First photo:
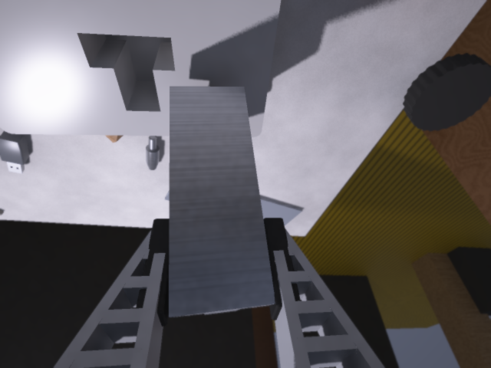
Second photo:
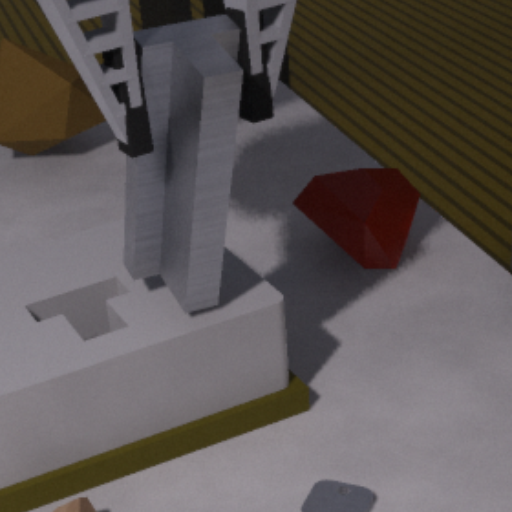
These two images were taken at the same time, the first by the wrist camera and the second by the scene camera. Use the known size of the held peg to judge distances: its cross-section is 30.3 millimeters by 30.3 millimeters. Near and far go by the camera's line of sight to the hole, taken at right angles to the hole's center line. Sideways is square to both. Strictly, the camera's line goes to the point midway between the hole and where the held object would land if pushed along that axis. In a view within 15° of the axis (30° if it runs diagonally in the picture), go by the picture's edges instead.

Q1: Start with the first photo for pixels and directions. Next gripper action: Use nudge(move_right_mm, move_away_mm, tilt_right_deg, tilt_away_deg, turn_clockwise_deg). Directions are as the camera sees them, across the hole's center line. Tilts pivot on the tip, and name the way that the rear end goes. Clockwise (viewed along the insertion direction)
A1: nudge(-32.7, -2.8, -7, -13, -1)
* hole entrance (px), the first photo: (135, 77)
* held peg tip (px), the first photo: (207, 111)
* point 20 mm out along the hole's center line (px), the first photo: (125, 104)
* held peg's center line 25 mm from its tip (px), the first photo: (211, 157)
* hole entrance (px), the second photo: (87, 311)
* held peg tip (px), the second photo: (182, 280)
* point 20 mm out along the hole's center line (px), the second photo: (78, 259)
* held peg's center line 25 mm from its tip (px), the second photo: (187, 219)
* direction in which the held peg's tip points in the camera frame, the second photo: [0.01, 0.70, 0.71]
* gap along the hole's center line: 6.8 mm
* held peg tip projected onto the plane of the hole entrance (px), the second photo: (184, 298)
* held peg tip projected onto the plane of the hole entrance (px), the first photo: (208, 102)
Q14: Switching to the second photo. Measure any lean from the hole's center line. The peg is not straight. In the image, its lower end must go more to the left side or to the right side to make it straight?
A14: right
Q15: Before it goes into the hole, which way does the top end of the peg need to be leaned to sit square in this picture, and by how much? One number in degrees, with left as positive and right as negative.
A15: 8°
